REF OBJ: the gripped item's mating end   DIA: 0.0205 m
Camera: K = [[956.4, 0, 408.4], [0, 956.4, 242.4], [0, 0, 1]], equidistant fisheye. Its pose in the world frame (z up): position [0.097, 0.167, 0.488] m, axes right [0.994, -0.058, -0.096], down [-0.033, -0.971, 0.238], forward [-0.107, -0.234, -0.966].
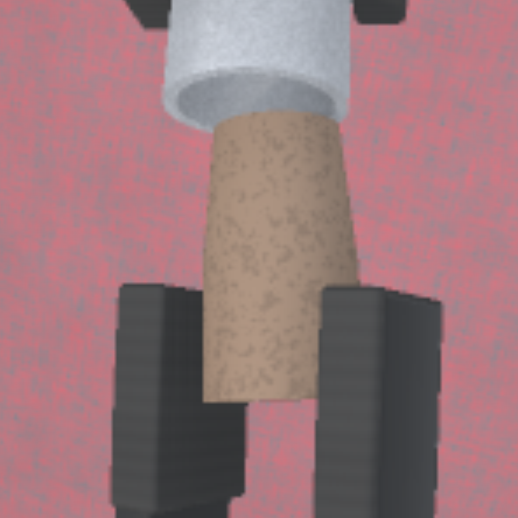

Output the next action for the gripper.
Tilt the gripped item's rear end 3° to the left and 4° toward the viewer, pivoting on its tip. Move the gripped item 3.0 mm to the left and 4.3 mm toward the viewer. Then slide it straight in.
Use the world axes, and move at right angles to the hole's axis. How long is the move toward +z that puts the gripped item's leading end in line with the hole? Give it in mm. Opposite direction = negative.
+4.4
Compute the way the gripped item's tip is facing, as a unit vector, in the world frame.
[-0.04, 0.92, -0.39]
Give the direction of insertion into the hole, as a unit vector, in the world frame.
[0.00, 0.88, -0.47]
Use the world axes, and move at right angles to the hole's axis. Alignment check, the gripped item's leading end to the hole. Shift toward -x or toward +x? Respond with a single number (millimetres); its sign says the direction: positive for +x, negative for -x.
-1.7
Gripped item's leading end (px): [276, 129]
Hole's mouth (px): [255, 106]
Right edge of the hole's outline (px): [334, 109]
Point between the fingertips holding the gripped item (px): [282, 293]
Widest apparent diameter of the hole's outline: 158 px
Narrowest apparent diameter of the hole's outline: 61 px
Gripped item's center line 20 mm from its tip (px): [280, 276]
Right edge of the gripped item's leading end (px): [339, 128]
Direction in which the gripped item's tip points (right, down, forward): [-0.05, -0.98, 0.17]
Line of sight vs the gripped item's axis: 73°
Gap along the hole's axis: 1.6 mm
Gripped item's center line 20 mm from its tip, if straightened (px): [271, 274]
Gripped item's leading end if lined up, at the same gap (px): [255, 117]
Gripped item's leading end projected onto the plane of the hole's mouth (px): [277, 119]
